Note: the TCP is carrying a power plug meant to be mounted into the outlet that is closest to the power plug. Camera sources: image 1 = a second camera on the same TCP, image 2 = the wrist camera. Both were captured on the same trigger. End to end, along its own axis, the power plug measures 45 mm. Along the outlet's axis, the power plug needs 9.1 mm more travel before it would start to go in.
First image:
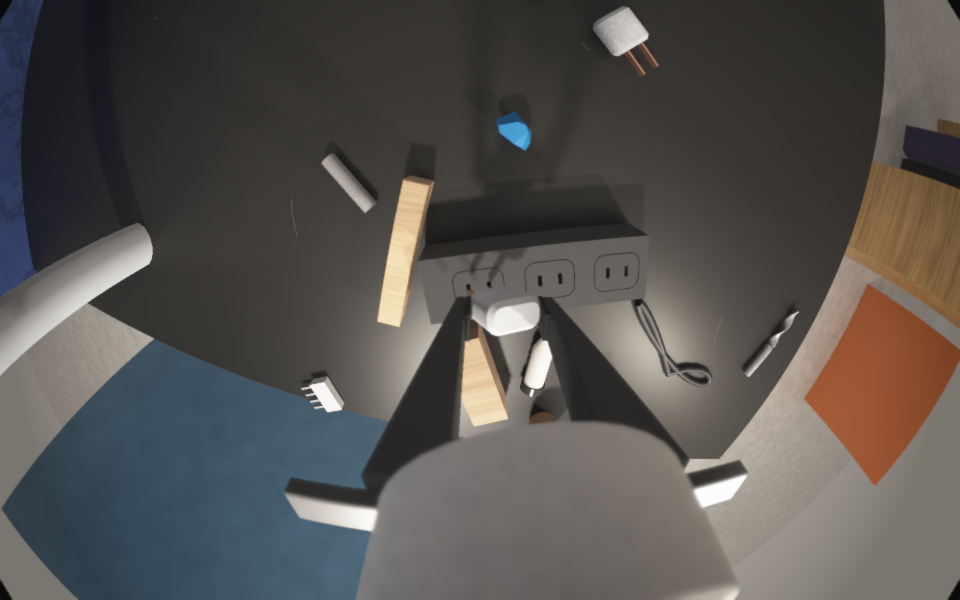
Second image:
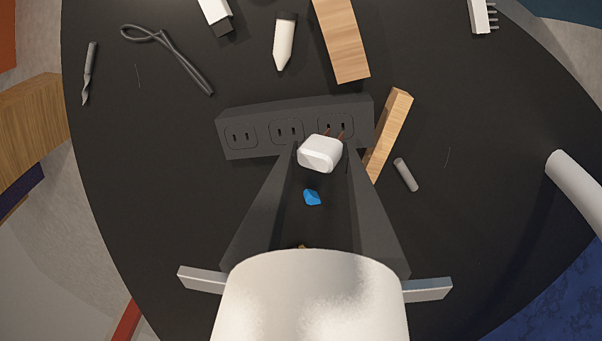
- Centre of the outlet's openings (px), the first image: (479, 288)
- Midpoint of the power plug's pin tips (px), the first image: (478, 293)
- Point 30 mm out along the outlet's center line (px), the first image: (479, 311)
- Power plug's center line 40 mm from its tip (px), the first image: (512, 313)
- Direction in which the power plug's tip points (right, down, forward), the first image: [-0.41, -0.27, 0.87]
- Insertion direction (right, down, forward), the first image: [-0.01, -0.43, 0.90]
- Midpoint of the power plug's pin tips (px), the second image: (336, 132)
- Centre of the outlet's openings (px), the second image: (335, 127)
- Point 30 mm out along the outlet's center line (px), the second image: (337, 142)
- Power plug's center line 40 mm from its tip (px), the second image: (315, 158)
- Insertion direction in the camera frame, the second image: [0.09, -0.54, 0.84]
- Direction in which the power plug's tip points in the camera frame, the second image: [0.48, -0.59, 0.65]
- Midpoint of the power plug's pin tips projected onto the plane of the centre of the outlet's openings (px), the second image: (336, 128)
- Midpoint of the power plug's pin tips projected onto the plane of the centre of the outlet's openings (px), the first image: (478, 286)
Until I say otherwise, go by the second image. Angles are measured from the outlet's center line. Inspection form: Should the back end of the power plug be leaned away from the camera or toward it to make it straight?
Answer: The back end should be leaned 5.0° toward the camera.
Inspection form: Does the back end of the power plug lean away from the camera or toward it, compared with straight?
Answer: The back end leans 5.0° away from the camera.
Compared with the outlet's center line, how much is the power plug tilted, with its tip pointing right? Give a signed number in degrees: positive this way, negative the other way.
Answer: 24.8
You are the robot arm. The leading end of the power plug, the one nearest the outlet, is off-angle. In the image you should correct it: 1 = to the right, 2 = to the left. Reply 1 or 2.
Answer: 2
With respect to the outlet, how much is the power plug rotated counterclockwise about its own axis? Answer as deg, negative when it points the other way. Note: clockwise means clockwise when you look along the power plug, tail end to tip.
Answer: -7.5
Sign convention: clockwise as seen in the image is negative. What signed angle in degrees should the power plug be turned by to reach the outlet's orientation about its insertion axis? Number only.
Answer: 7.5
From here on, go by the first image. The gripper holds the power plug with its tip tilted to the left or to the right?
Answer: The tip is tilted to the left.
